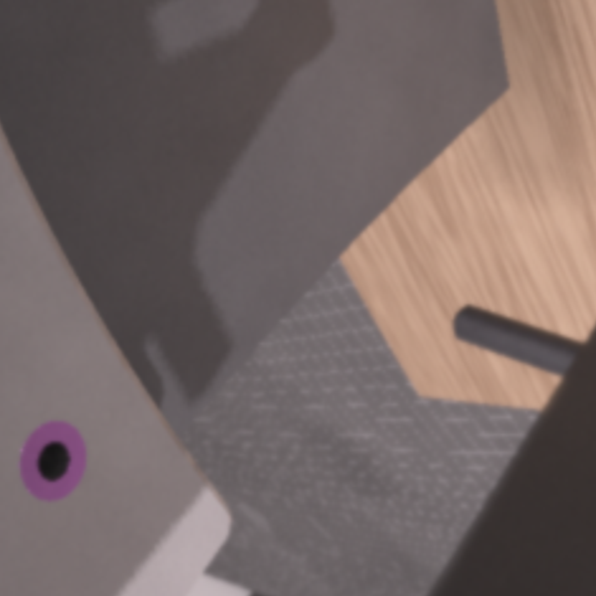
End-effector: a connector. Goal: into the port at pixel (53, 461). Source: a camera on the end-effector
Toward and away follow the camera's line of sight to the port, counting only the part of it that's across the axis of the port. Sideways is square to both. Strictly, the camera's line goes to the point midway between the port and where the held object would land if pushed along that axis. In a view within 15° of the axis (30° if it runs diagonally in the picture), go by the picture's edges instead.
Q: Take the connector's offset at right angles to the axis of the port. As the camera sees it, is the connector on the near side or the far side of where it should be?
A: the far side

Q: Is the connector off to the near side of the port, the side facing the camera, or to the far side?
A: far

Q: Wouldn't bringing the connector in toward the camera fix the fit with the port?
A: Yes

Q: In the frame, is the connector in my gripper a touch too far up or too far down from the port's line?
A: up

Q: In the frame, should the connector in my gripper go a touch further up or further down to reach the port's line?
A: down

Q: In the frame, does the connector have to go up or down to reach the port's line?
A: It has to go down in the frame.

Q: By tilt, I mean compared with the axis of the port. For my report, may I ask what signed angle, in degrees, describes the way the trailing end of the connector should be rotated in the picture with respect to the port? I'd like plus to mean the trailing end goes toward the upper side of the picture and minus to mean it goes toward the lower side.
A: +6°

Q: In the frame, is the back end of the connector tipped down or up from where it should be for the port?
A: down

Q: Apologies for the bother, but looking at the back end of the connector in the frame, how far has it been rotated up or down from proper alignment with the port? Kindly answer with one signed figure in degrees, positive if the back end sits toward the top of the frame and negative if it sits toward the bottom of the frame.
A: -6°
